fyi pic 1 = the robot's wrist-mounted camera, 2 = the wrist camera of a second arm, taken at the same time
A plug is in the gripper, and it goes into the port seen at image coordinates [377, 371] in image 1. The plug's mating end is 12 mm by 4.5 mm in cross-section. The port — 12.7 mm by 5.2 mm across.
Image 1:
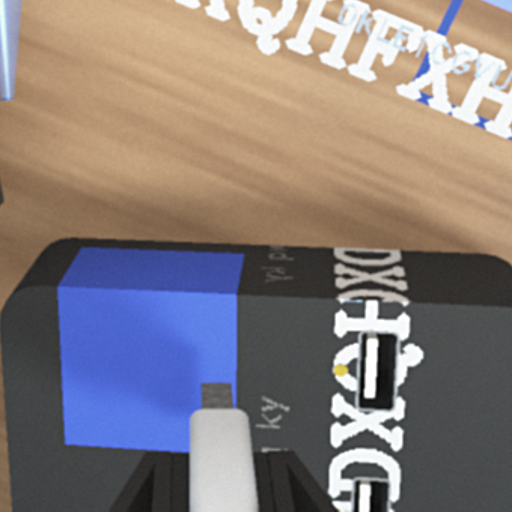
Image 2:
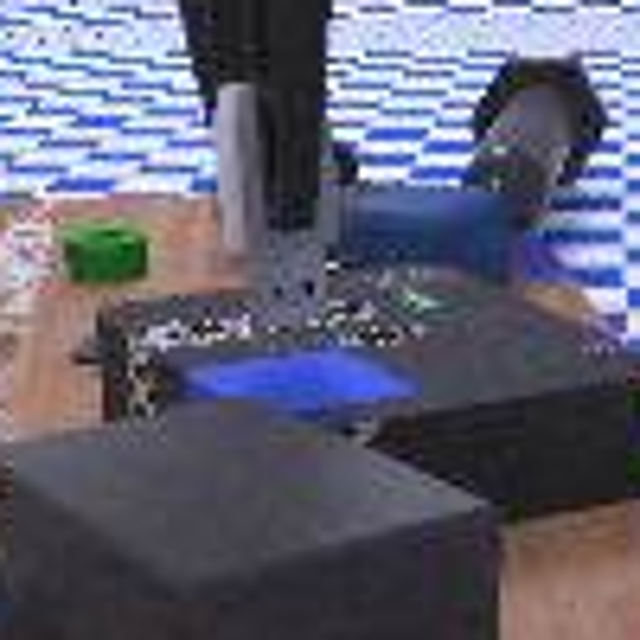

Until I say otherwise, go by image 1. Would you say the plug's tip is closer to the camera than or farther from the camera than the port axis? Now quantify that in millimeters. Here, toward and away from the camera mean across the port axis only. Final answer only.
farther, 6.3 mm

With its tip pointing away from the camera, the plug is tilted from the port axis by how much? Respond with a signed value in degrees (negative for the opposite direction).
1

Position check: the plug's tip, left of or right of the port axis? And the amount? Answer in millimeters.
left, 23.3 mm

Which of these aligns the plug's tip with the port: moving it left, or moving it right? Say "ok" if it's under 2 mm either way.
right

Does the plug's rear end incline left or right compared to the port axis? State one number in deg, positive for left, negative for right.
-7

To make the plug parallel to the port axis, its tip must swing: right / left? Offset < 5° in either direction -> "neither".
right
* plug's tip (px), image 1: (216, 418)
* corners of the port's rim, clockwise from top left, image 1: (361, 331), (397, 333), (393, 410), (358, 408)
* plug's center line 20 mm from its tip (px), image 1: (220, 501)
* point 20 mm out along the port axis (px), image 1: (386, 448)
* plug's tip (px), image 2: (290, 325)
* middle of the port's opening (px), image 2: (199, 331)
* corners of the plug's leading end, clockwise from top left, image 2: (249, 329), (318, 318), (330, 321), (261, 332)
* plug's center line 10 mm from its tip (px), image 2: (284, 260)
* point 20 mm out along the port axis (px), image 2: (193, 210)
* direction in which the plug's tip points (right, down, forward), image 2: [0.09, 0.94, 0.33]
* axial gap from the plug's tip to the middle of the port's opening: 5.6 mm
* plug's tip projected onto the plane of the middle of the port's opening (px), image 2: (291, 360)
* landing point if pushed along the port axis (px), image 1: (220, 398)

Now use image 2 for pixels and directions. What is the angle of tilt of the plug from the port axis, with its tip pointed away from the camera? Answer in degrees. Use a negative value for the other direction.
-6

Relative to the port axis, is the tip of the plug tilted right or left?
right

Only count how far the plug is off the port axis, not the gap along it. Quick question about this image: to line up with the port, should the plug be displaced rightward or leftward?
It should be displaced leftward.

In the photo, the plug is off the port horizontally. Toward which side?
The right side
